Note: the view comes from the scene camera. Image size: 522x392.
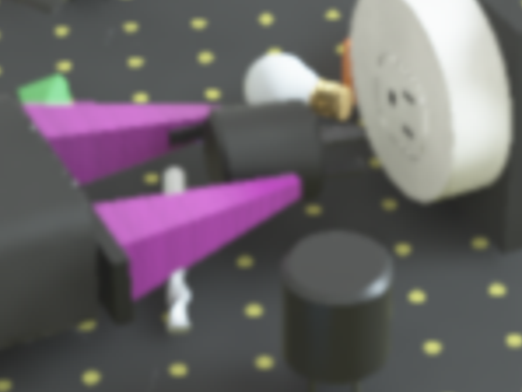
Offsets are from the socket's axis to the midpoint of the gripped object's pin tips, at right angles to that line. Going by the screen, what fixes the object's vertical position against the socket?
Bring it higher
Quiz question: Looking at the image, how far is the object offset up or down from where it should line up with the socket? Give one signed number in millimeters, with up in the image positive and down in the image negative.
-7.4 mm
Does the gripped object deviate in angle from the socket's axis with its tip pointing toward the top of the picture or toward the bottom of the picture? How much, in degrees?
down, 6°
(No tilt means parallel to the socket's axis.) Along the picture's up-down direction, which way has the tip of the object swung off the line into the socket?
Downward
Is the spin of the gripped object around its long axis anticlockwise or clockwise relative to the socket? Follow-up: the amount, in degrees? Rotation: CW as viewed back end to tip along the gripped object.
Unclear from this view: somewhere between 13° clockwise and 19° anticlockwise. A closer look or another angle would help.
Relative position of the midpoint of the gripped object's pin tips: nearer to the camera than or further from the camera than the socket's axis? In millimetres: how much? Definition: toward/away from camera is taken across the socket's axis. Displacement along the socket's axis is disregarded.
Unclear from this view: probably between 4.0 mm nearer and 8.0 mm further. I'd look again from closer, or from another side.
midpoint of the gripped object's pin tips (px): (358, 141)
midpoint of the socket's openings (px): (400, 106)
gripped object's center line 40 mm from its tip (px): (236, 158)
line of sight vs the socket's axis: 66°
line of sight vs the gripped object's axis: 76°
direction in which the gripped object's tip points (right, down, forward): [0.95, -0.15, 0.28]
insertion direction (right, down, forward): [0.87, -0.25, 0.42]
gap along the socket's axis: 14.7 mm
